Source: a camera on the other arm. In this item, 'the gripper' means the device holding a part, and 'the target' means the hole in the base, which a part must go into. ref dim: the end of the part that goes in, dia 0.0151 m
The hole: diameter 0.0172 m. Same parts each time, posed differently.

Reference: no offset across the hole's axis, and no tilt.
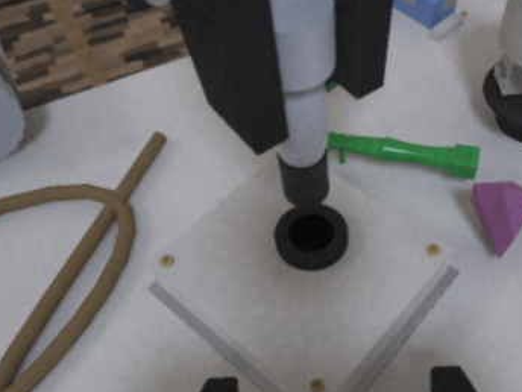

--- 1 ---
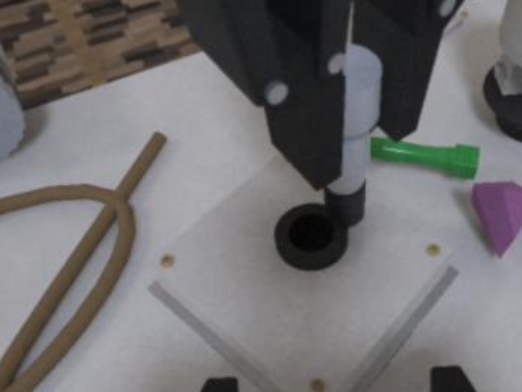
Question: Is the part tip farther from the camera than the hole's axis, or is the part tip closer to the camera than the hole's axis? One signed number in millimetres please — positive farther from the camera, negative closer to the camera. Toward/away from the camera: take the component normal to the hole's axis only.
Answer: 8.1
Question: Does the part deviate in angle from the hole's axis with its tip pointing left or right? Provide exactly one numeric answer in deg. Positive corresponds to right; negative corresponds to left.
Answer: 0
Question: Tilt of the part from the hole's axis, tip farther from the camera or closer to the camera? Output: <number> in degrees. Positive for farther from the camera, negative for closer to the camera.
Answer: 0
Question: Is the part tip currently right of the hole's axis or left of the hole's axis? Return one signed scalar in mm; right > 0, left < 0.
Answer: 13.1
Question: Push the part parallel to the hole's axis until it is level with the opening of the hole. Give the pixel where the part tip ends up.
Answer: (345, 212)
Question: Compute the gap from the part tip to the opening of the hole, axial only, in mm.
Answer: 0.2

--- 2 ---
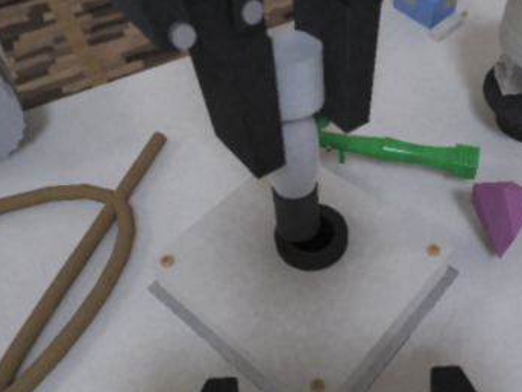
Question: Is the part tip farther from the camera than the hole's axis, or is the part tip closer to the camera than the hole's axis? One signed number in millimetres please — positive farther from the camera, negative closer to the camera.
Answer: -2.2
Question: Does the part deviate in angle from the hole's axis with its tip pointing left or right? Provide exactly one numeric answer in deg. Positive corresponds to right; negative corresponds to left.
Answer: -2
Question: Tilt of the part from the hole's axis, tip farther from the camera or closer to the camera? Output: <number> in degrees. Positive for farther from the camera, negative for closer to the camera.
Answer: -11
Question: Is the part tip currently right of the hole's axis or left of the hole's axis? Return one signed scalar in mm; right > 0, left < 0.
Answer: -4.3
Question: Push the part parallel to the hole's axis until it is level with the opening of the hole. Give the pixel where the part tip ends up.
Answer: (300, 238)
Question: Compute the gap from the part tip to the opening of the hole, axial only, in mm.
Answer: 7.5

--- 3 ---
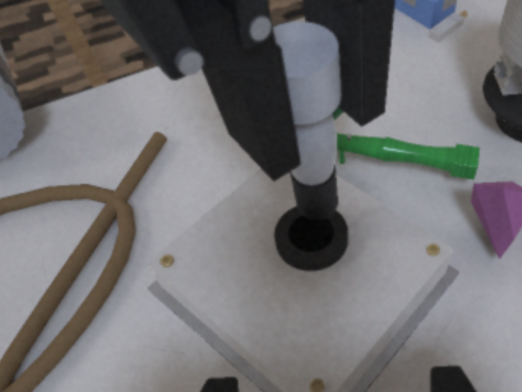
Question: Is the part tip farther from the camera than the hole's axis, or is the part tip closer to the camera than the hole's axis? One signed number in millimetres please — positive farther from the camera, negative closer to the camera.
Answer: 5.5
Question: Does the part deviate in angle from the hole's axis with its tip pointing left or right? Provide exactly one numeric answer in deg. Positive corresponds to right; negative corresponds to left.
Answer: 2
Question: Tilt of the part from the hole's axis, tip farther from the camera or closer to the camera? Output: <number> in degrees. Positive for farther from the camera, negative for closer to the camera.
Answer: 1
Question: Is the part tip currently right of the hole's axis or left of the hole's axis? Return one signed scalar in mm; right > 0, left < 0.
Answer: 3.3
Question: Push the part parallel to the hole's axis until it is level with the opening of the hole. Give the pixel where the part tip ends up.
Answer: (319, 219)
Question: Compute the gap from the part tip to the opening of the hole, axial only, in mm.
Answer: 10.1

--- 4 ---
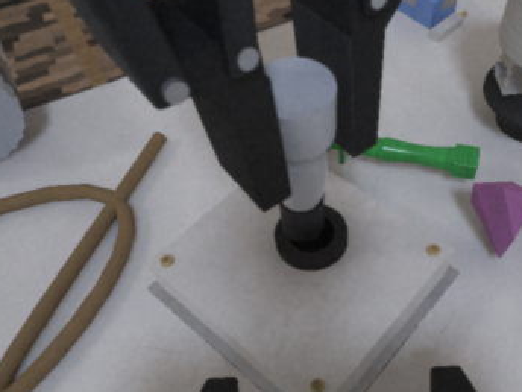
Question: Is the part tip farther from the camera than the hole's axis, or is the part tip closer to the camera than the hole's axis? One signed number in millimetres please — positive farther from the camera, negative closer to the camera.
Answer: -0.1
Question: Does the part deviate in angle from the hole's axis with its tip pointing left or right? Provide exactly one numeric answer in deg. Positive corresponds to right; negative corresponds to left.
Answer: -2
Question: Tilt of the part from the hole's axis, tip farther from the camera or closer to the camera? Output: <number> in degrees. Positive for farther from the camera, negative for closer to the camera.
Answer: 4
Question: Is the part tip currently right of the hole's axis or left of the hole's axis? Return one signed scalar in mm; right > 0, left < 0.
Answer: -2.6
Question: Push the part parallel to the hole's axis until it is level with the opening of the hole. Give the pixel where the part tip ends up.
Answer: (304, 233)
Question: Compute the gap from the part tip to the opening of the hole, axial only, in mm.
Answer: 5.8

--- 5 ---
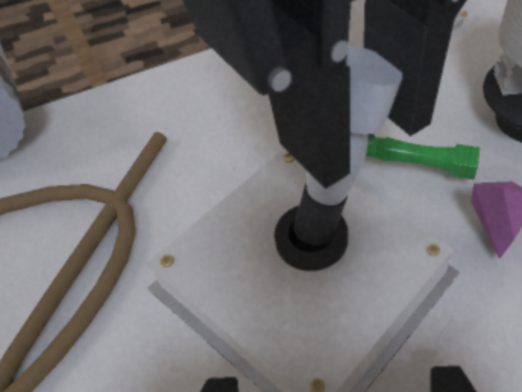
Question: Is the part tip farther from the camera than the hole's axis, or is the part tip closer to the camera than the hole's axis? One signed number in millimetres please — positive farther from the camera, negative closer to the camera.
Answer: -1.3
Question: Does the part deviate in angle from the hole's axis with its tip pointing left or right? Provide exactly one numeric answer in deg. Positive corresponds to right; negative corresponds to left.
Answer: -17
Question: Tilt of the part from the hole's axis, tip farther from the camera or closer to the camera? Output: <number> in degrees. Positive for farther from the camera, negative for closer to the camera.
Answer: -11
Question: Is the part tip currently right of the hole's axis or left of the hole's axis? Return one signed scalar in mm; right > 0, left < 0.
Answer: 0.9
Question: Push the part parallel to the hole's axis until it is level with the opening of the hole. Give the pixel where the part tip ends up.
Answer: (314, 235)
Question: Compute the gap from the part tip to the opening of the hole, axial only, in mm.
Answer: 2.6

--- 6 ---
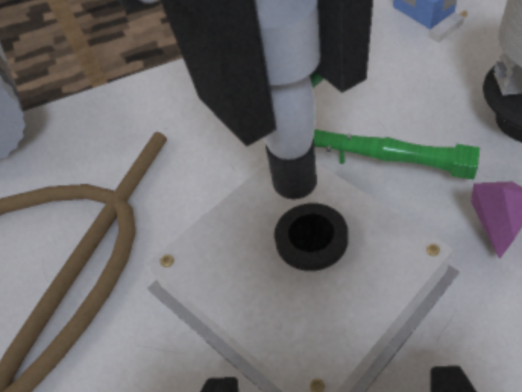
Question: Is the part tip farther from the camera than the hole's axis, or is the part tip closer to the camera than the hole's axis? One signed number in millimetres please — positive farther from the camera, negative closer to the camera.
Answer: 6.3
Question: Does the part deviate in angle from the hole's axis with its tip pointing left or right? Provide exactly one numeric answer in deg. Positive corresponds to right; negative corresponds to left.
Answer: 0
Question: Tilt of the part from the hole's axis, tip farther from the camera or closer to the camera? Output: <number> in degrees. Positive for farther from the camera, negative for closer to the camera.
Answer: 0
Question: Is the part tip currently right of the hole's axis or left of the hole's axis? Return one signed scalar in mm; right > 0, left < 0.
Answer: -3.5
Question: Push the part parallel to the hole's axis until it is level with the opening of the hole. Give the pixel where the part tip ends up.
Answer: (300, 219)
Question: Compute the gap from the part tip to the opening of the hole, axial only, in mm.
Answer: 21.7

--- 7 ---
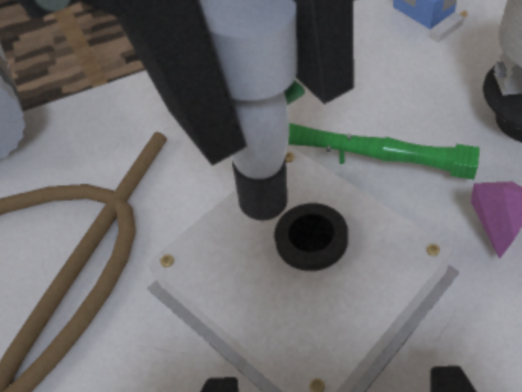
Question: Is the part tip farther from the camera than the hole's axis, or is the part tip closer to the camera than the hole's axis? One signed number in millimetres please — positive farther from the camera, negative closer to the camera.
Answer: -5.4
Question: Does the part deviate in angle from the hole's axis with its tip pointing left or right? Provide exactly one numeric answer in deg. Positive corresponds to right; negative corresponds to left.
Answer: -5
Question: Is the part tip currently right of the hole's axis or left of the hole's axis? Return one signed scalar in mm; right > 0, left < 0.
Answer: -14.2
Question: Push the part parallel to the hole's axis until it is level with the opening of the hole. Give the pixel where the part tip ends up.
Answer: (274, 251)
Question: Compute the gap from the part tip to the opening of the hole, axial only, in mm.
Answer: 29.1
